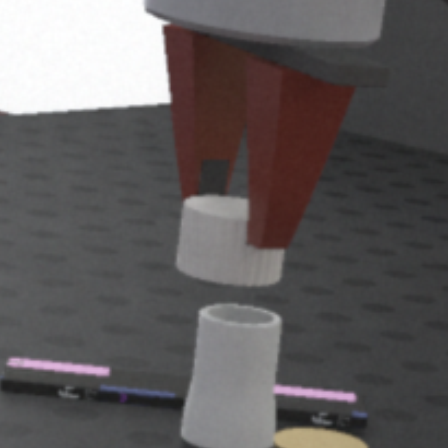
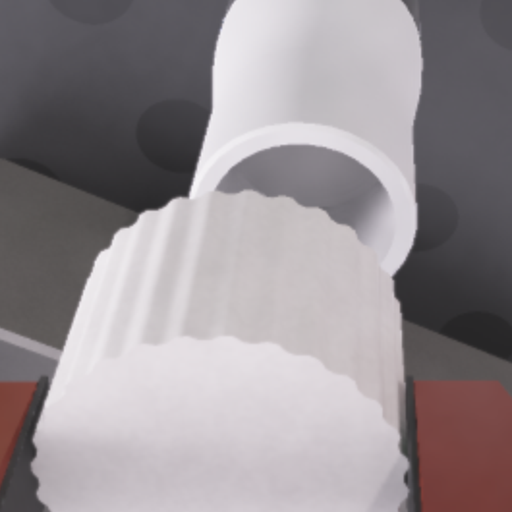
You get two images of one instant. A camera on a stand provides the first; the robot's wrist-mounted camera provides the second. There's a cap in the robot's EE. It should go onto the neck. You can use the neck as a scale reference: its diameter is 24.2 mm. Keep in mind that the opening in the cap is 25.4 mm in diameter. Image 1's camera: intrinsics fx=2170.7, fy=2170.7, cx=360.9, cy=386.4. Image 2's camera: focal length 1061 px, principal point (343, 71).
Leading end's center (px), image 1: (228, 271)
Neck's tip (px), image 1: (241, 315)
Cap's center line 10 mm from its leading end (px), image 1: (232, 238)
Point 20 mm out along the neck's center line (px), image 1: (248, 248)
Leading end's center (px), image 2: (242, 320)
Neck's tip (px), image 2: (301, 223)
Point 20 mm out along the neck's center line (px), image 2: (287, 358)
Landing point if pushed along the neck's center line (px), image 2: (255, 245)
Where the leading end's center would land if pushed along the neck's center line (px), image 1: (223, 310)
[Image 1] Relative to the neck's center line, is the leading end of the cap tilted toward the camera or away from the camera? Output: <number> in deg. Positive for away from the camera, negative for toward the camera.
1
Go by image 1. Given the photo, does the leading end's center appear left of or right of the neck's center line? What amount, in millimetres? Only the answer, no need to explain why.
5 mm left
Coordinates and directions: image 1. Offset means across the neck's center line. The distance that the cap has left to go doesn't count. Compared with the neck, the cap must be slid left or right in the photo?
Right
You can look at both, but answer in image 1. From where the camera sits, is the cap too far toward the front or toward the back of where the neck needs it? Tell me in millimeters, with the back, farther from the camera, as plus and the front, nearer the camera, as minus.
+3 mm
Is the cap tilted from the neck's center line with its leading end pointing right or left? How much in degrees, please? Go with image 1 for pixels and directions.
1° left
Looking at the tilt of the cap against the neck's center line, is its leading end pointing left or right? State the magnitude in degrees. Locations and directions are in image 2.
1° left
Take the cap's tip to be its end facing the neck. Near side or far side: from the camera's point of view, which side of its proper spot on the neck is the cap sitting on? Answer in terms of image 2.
Far side
